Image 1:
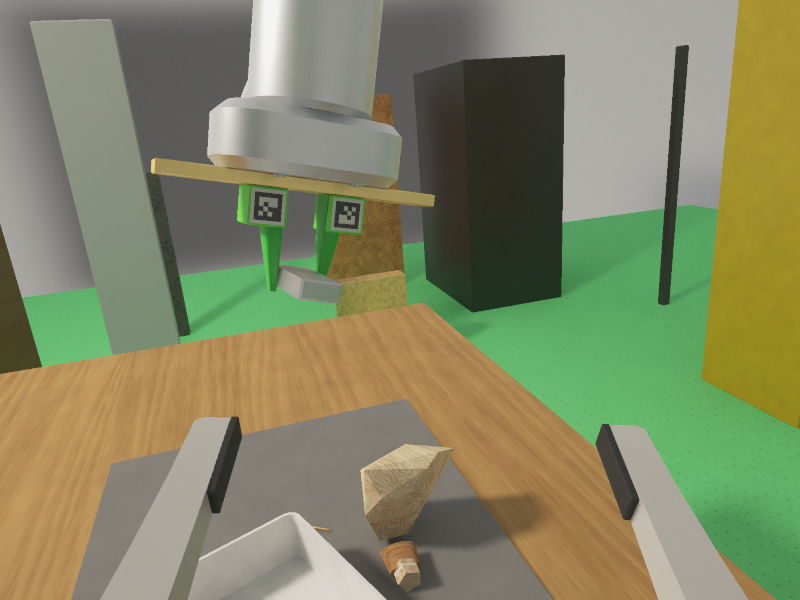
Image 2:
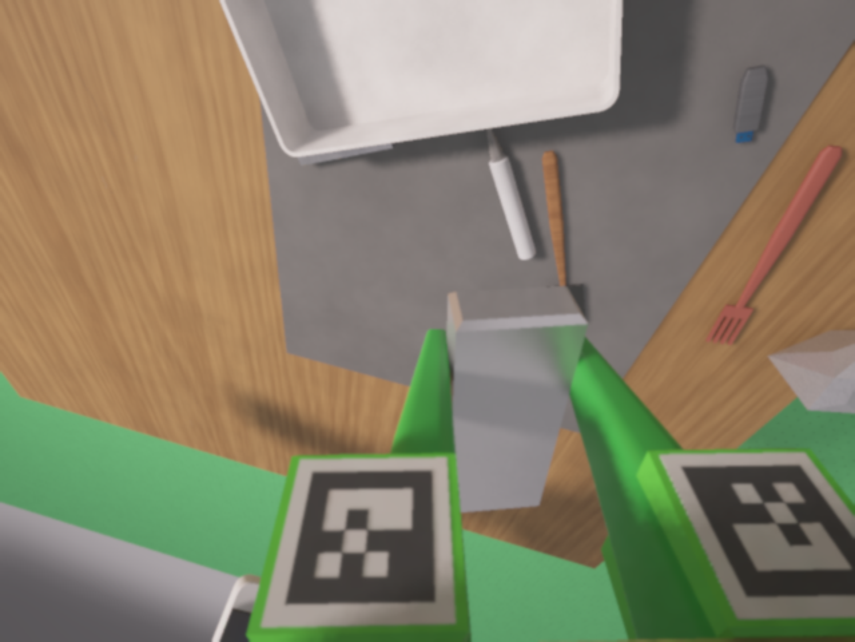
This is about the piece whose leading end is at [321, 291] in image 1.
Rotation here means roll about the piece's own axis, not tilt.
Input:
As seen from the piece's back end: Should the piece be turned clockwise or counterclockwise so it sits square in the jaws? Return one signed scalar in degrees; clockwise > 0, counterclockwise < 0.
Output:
4
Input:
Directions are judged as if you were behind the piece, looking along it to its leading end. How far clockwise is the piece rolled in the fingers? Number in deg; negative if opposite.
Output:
-4
